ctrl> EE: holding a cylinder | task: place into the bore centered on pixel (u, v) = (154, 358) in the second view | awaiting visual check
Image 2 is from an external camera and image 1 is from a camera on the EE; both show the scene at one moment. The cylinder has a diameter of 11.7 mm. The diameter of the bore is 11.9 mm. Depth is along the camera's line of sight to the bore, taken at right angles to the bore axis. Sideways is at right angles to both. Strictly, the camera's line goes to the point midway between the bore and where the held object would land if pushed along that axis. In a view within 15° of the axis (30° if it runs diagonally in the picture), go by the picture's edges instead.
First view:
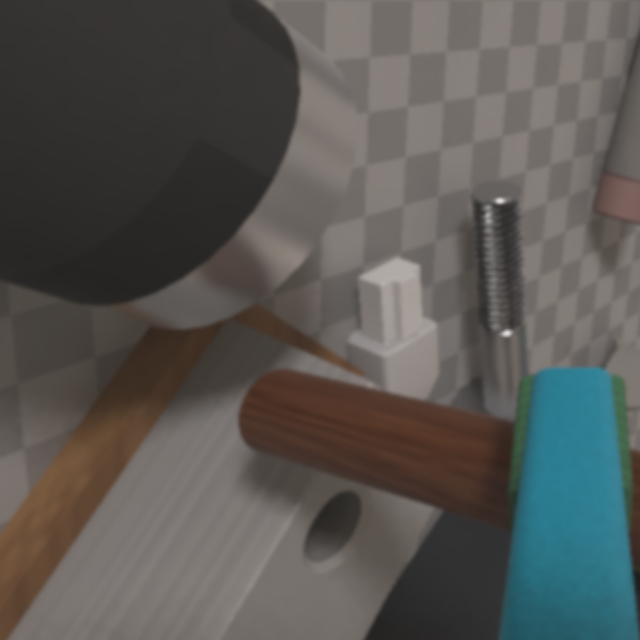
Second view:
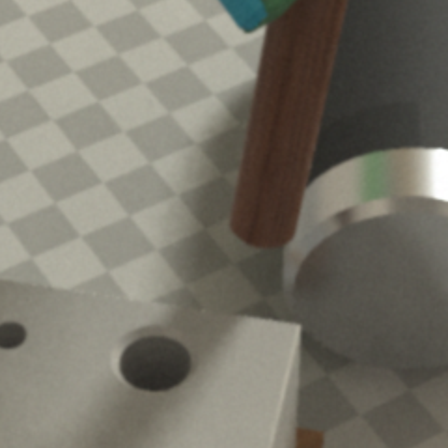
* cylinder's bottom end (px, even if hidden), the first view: (269, 408)
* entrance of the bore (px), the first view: (339, 529)
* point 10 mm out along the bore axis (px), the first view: (385, 554)
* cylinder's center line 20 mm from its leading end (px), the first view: (371, 436)
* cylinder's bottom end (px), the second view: (260, 233)
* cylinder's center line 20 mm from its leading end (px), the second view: (280, 138)
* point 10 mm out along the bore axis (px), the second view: (152, 318)
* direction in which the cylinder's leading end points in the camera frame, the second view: [-0.14, 0.72, 0.68]
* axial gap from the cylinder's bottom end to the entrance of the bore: 1.0 mm
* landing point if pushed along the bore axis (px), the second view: (260, 237)
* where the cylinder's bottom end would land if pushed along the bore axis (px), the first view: (264, 406)

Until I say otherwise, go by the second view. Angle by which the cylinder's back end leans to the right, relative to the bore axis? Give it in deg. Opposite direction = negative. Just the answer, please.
8.8

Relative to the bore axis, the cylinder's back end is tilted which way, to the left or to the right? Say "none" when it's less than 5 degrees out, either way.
right

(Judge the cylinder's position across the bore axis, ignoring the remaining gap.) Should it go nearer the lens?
Yes

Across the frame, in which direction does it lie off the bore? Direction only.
right

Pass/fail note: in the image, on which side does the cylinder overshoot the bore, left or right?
Right

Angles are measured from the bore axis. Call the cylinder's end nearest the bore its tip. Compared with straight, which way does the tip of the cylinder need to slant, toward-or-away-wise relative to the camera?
Away from the camera

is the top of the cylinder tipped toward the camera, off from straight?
no
